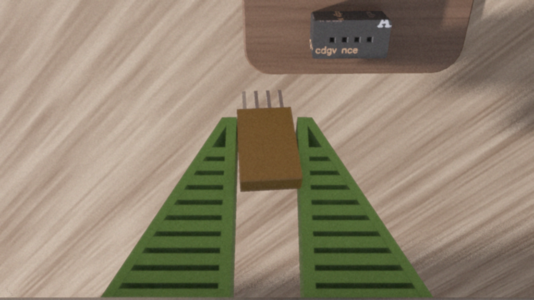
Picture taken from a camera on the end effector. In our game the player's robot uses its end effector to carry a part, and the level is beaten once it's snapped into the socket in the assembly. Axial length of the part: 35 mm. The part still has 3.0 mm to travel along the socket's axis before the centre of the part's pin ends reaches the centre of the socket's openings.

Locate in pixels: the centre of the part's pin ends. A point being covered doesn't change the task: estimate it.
(261, 91)
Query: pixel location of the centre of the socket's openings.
(351, 39)
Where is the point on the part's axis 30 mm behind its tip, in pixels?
(269, 170)
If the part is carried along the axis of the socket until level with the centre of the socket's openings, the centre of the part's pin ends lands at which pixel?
(261, 87)
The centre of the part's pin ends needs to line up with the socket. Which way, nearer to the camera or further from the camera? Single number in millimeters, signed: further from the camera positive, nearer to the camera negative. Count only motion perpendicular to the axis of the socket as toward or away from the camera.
-8.6
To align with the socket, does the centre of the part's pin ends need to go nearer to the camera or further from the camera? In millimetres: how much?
nearer, 8.6 mm
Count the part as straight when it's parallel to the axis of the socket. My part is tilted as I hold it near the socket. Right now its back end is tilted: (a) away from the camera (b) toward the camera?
a
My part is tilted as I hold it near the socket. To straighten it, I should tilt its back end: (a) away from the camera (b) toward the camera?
b
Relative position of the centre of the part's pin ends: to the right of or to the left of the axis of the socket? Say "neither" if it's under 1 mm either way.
left
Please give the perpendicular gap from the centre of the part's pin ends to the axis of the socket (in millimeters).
29.2 mm
